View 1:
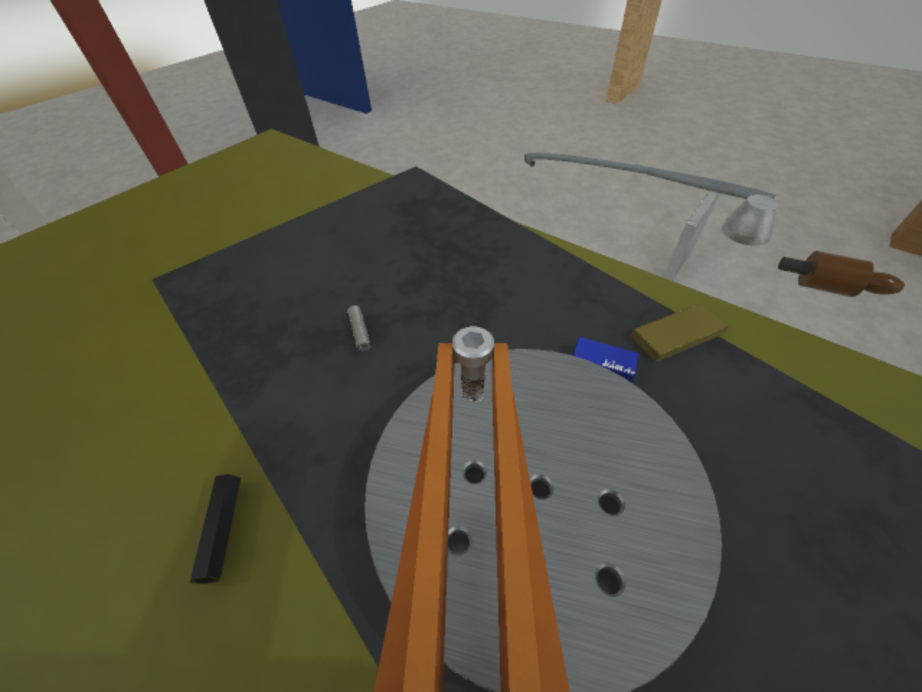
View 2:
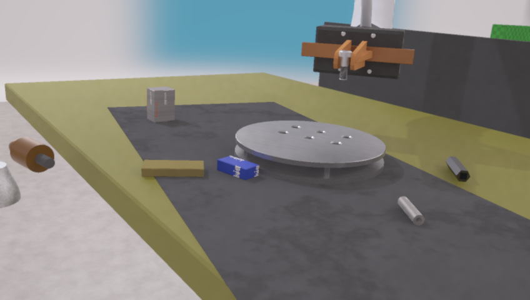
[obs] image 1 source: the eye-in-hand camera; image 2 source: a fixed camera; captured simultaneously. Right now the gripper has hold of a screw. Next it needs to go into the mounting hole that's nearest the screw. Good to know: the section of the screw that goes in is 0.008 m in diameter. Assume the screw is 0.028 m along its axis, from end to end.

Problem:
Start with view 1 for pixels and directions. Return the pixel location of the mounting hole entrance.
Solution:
(474, 472)
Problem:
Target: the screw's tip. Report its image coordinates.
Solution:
(472, 393)
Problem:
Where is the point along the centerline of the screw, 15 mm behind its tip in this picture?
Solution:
(472, 366)
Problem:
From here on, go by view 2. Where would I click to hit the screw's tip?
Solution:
(343, 79)
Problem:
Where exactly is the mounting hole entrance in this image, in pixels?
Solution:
(336, 142)
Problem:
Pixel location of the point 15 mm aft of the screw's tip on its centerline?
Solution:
(344, 64)
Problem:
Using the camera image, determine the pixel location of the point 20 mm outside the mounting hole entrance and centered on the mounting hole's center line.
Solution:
(338, 124)
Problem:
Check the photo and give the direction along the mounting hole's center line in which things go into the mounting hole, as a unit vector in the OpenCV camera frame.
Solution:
[-0.06, 0.95, 0.29]
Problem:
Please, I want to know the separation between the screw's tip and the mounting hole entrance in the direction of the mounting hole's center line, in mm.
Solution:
65.5
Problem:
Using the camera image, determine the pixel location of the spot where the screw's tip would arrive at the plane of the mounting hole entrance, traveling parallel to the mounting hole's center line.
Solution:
(336, 142)
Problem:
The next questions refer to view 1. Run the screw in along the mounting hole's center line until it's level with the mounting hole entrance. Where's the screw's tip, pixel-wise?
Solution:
(474, 472)
